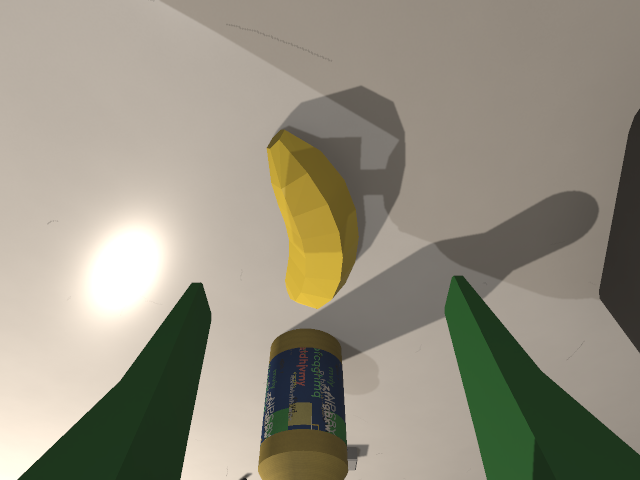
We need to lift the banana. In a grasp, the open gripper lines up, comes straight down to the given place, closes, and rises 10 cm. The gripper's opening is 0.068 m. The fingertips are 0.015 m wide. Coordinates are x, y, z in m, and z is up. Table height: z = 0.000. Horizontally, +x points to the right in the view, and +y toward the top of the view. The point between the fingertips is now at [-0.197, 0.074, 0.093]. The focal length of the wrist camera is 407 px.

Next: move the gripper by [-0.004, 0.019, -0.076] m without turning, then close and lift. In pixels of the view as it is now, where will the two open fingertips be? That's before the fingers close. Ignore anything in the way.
[228, 125] and [399, 119]

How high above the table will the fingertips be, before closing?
0.017 m

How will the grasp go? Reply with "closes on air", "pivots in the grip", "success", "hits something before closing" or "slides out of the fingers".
closes on air

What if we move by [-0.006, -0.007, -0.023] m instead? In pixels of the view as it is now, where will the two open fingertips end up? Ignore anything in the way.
[207, 262] and [409, 257]

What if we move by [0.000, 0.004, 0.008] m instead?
[199, 310] and [459, 304]

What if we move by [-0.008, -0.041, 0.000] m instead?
[205, 380] and [401, 376]

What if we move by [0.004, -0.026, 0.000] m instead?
[234, 355] and [444, 349]

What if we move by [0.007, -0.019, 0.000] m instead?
[239, 340] and [457, 335]

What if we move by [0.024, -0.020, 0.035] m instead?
[290, 461] and [567, 455]

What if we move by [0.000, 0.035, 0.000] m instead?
[180, 195] and [478, 186]
